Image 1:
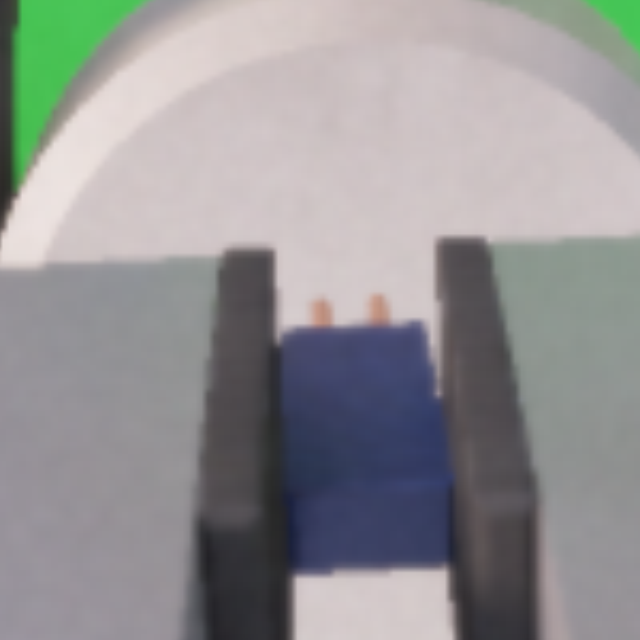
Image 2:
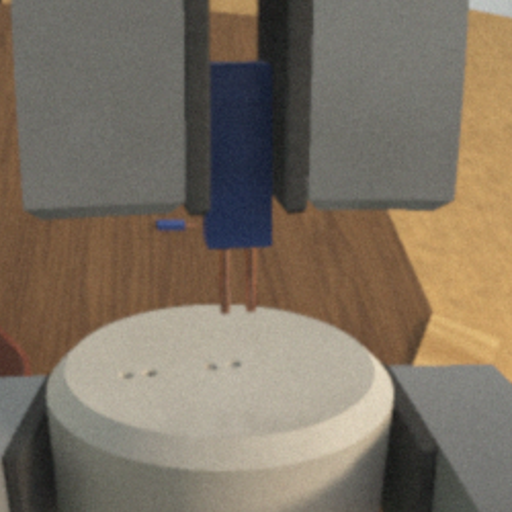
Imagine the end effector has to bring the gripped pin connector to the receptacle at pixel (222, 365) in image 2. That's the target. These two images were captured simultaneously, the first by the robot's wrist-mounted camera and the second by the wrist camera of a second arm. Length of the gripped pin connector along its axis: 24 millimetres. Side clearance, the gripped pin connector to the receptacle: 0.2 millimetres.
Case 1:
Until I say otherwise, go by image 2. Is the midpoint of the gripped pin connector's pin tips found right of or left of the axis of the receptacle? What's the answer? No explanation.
right
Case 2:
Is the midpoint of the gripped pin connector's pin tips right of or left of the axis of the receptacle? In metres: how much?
right, 0.0015 m
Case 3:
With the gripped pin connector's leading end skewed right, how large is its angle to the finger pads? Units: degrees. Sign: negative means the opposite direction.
1.2
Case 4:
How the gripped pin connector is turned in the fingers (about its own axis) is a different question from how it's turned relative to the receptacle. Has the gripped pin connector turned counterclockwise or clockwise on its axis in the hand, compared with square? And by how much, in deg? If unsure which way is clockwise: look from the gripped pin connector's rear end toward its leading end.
0.0°
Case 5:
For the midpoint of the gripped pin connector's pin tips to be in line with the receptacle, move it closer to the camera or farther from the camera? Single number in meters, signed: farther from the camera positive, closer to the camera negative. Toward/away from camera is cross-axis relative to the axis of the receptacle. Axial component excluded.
0.0054
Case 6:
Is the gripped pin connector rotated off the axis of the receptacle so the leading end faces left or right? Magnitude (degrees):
right, 1.2°
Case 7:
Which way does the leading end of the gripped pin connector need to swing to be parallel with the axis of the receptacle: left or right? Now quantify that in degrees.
left, 1.2°
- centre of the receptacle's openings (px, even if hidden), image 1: (367, 355)
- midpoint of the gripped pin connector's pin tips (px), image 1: (349, 306)
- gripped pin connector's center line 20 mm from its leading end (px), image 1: (367, 484)
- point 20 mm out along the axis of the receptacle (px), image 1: (376, 526)
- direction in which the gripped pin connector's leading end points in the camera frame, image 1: [-0.02, -0.36, 0.93]
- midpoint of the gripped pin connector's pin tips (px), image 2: (237, 311)
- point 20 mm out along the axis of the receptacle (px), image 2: (223, 183)
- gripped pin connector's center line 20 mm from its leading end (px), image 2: (235, 108)
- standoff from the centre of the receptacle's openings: 0.0084 m
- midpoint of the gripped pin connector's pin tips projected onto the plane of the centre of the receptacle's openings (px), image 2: (236, 387)
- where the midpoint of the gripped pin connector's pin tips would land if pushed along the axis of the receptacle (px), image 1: (346, 247)
